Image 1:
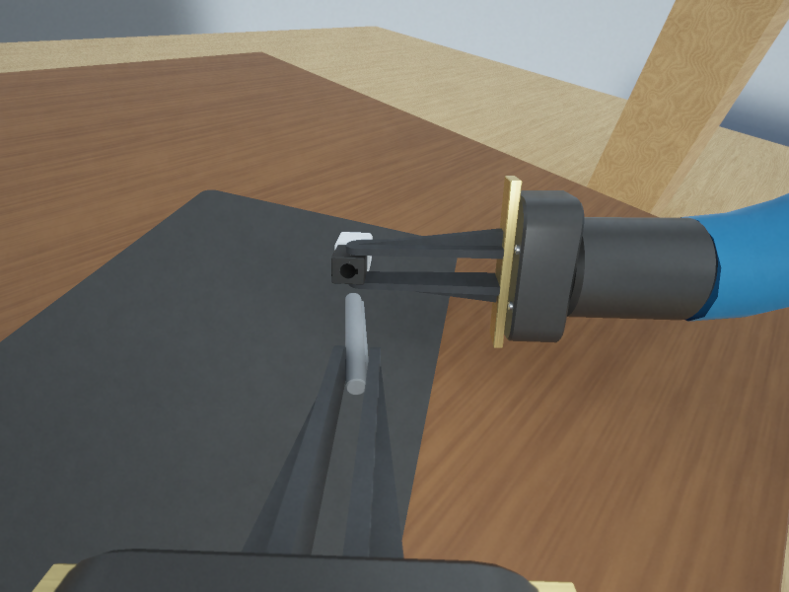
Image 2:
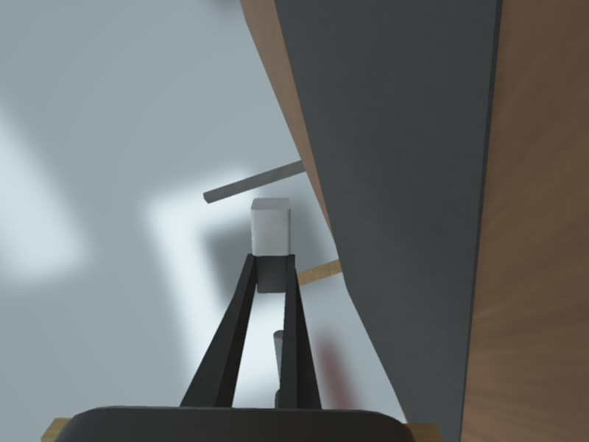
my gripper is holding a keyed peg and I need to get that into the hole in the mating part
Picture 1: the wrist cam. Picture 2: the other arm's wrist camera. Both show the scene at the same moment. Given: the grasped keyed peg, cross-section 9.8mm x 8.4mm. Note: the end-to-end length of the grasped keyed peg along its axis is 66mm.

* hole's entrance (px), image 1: [347, 271]
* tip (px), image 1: [353, 299]
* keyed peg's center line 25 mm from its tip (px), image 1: [354, 326]
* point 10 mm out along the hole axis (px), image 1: [345, 277]
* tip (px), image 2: [279, 333]
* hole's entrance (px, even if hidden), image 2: [272, 284]
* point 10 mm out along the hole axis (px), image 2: [273, 298]
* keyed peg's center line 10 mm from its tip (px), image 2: [281, 347]
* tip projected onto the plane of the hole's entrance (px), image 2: [279, 290]
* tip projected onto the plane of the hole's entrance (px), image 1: [358, 277]

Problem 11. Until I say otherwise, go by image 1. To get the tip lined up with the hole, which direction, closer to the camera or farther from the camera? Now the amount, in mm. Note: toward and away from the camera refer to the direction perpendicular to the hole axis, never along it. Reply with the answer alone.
2.0 mm closer

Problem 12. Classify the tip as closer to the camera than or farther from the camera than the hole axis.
farther

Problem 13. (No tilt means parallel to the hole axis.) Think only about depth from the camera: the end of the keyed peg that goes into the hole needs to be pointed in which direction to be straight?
Away from the camera

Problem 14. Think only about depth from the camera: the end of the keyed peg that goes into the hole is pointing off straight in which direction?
Toward the camera

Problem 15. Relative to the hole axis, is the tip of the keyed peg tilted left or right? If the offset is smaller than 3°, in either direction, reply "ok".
left

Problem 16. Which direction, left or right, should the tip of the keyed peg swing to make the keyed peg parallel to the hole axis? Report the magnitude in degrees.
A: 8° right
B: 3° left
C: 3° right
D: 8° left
A

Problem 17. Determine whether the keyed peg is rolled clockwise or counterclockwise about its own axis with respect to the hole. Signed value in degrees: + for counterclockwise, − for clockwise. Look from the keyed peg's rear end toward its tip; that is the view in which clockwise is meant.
-24

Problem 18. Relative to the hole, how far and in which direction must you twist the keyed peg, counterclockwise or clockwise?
Twist it 24° counterclockwise.

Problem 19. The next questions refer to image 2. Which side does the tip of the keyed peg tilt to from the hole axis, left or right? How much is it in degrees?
6° left
